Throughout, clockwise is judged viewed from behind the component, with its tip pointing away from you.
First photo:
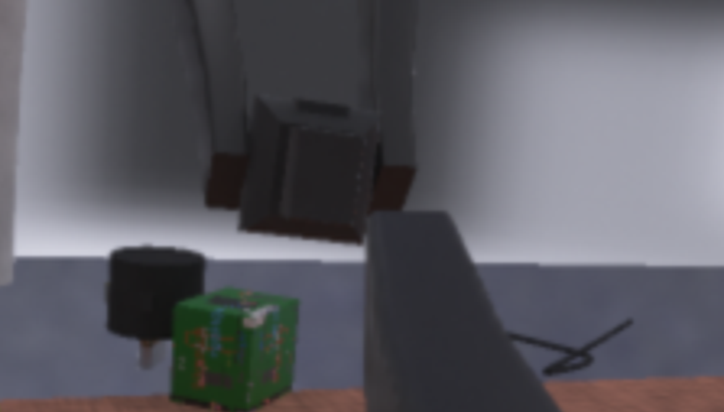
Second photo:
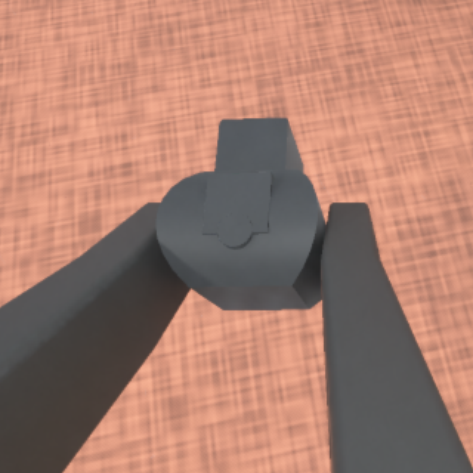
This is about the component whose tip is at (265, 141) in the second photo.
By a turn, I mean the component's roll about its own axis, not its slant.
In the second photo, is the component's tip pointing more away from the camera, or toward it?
away
